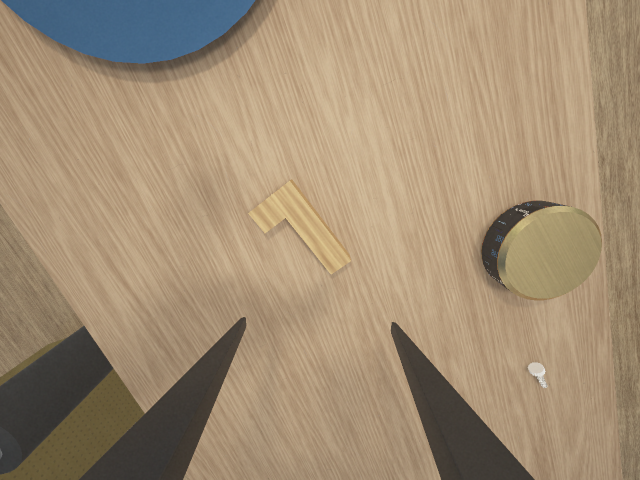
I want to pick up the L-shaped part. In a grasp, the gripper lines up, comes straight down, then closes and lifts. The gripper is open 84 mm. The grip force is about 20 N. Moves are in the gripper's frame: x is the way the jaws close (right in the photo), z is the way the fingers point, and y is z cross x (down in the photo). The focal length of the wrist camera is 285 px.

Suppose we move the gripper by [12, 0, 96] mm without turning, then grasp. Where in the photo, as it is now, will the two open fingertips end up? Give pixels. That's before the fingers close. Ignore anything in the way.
[286, 261] and [380, 264]

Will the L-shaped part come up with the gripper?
No

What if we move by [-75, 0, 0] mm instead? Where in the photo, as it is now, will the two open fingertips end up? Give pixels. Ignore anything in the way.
[117, 317] and [261, 322]

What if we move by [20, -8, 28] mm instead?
[287, 287] and [413, 292]

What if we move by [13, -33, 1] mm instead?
[268, 268] and [421, 273]
